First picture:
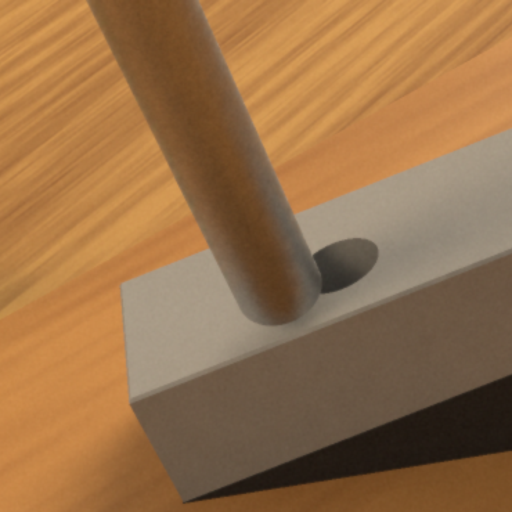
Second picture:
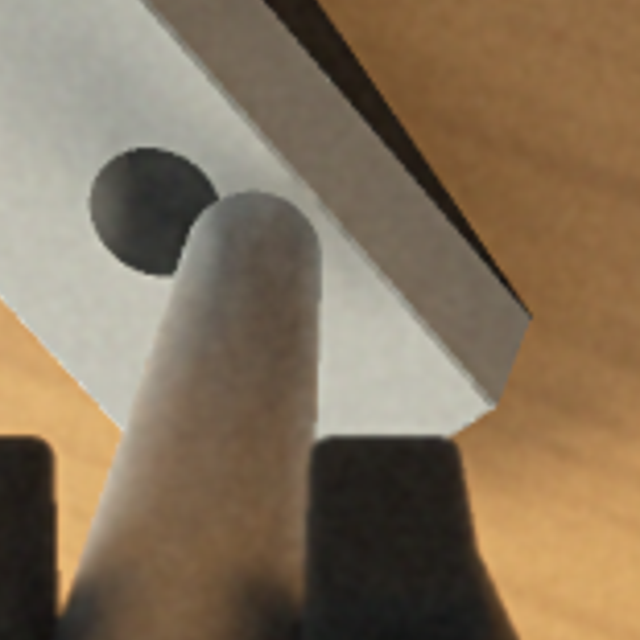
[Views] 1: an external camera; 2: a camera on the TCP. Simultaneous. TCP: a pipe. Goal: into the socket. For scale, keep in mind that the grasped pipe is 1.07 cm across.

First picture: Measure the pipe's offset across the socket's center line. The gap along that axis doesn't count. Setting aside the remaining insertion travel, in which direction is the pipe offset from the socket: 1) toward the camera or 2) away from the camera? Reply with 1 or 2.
1
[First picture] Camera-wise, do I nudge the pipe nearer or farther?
farther
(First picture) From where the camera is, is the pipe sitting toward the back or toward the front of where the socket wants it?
front
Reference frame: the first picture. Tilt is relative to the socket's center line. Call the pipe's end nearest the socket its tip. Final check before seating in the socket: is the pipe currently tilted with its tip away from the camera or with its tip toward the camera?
It is tilted with its tip 20° away from the camera.
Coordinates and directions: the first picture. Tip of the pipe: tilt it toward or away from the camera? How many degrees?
Toward, 20°
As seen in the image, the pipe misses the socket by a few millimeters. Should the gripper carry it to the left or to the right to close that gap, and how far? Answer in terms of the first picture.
To the right, 8 mm
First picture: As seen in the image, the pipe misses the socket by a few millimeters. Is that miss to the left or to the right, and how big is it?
To the left, 8 mm
